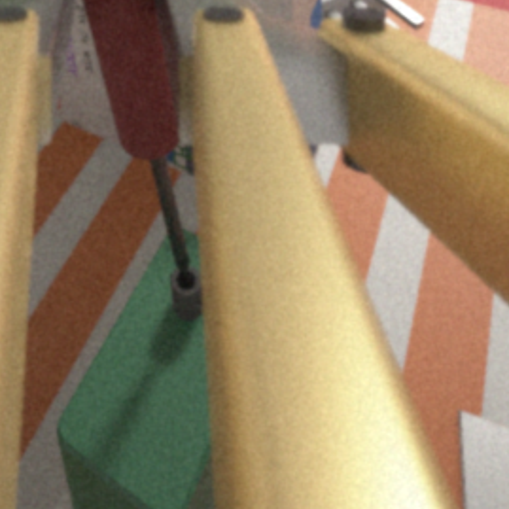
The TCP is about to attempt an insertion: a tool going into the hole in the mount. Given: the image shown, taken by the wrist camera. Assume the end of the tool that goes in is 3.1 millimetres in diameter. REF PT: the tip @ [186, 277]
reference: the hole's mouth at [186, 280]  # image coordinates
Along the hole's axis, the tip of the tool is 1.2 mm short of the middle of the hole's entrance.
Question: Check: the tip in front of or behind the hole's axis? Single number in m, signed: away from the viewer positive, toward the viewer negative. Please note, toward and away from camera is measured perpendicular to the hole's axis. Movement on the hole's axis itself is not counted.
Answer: -0.0002

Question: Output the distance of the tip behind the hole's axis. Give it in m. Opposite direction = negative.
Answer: -0.0002

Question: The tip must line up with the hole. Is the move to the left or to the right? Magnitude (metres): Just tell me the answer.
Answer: 0.0000 m

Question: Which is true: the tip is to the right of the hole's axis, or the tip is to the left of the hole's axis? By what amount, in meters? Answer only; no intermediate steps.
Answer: 0.0000 m

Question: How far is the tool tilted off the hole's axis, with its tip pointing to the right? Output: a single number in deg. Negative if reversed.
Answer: 6

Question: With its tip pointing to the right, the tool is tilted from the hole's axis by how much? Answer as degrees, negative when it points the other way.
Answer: 6

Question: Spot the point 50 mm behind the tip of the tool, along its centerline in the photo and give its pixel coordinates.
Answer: [140, 89]

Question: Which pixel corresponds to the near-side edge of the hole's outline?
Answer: [187, 290]

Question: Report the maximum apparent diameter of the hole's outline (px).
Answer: 21 px

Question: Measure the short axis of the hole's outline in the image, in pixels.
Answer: 20 px

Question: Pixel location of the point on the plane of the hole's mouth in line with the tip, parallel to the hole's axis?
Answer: [186, 281]

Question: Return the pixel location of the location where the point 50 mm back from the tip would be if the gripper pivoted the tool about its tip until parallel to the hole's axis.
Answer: [169, 87]
